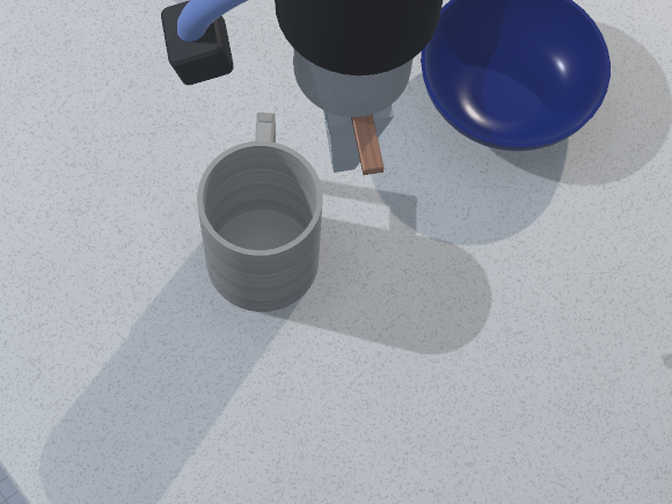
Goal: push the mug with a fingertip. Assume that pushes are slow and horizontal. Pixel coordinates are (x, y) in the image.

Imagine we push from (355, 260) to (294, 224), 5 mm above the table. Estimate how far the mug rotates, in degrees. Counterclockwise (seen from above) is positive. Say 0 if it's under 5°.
24
